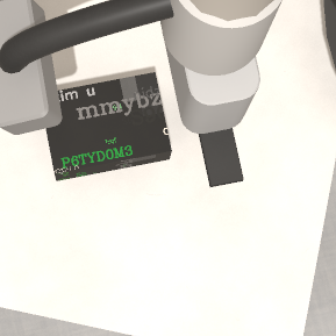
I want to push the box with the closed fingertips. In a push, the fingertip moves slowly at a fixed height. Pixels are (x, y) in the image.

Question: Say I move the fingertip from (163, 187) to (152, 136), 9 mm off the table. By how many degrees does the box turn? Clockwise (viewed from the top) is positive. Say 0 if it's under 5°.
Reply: -24
